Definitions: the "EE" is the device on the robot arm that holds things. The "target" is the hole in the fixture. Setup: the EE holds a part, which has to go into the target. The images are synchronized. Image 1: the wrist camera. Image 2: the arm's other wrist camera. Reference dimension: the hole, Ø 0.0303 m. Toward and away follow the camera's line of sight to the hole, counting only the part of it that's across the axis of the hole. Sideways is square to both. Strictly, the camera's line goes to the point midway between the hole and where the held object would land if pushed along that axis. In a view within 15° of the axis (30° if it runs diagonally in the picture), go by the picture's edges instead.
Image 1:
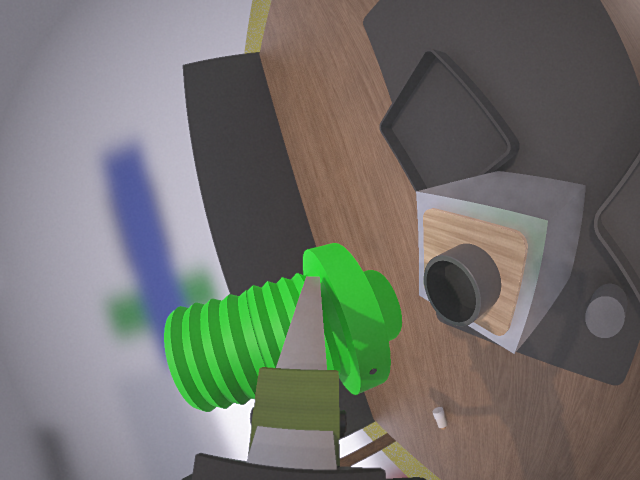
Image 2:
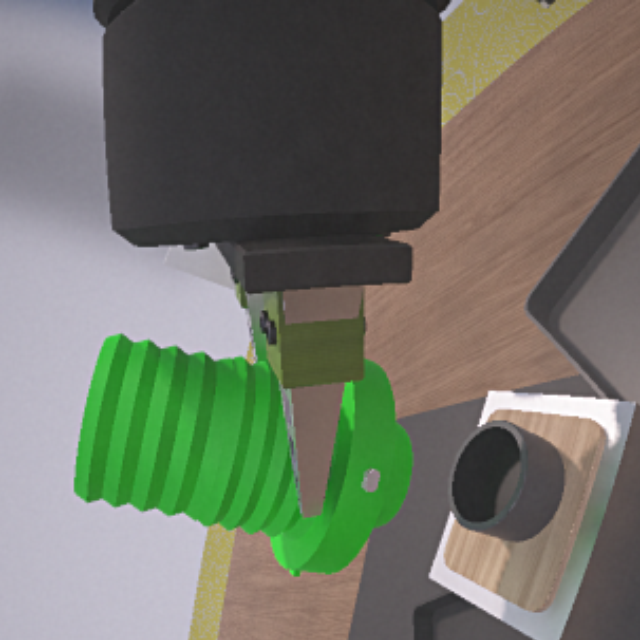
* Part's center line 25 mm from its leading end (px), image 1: x=324, y=324
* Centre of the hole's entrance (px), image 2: x=484, y=474
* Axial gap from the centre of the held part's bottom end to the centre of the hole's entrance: 30.4 mm
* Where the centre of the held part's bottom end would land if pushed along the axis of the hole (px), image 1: x=434, y=276

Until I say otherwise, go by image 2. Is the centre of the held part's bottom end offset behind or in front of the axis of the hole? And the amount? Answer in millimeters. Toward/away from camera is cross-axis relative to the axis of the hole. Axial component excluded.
3.8 mm behind

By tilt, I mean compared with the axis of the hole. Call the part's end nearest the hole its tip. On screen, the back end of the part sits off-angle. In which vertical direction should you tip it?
Up
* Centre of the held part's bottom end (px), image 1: x=382, y=304
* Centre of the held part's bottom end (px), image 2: x=384, y=475
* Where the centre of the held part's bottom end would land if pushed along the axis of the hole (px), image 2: x=466, y=501

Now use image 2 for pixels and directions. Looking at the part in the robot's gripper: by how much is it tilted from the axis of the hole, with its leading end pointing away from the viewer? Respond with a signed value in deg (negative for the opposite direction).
-1.7
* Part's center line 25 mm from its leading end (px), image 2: x=300, y=457
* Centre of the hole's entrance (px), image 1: x=449, y=292
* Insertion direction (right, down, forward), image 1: [0.89, -0.29, 0.35]
